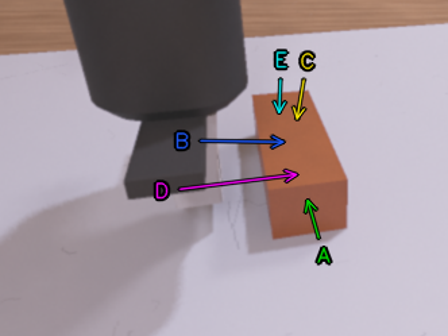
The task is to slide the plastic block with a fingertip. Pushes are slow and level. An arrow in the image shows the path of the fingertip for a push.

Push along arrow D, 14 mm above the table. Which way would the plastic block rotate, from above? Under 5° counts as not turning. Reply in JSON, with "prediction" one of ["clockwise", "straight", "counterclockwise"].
{"prediction": "counterclockwise"}
